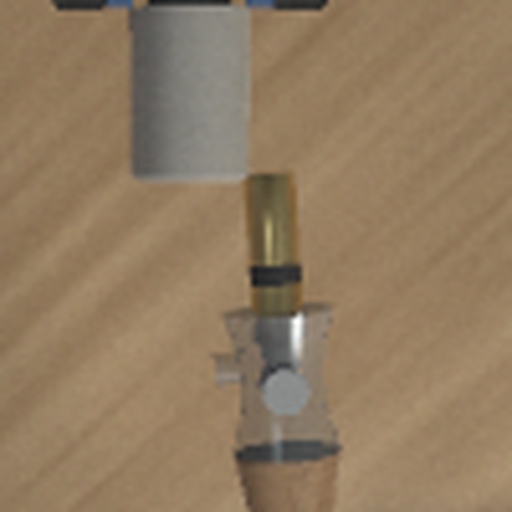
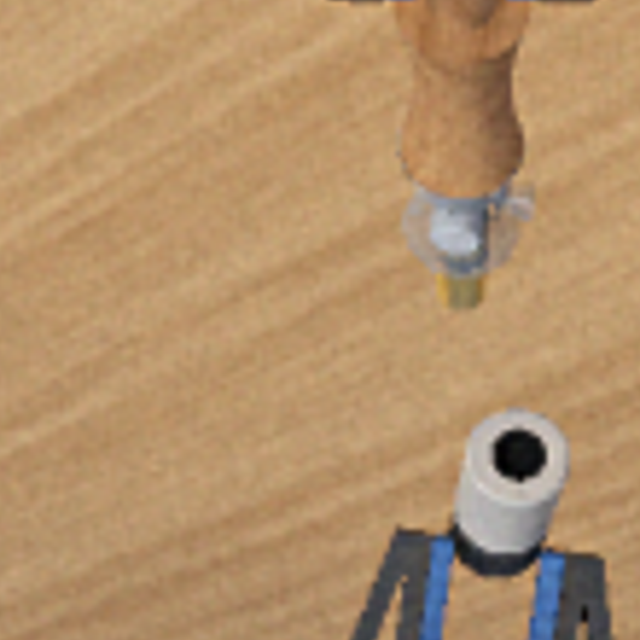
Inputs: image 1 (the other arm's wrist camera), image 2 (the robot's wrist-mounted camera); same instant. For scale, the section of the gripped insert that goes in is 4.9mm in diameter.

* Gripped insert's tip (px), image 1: (268, 172)
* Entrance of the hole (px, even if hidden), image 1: (189, 179)
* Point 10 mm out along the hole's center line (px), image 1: (189, 296)
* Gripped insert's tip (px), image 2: (461, 290)
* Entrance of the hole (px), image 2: (518, 455)
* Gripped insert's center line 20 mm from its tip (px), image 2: (461, 185)
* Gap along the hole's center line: 0.3 mm
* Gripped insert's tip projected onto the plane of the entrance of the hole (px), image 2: (461, 292)
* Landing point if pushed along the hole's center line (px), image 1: (268, 169)

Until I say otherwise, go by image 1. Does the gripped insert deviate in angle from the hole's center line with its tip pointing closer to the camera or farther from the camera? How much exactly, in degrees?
0°

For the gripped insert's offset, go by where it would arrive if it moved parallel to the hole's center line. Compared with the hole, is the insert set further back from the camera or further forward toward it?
Further back

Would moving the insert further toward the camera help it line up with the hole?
Yes

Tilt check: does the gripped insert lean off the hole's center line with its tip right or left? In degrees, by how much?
4° left

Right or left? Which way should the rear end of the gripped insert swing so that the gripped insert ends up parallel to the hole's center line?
Left
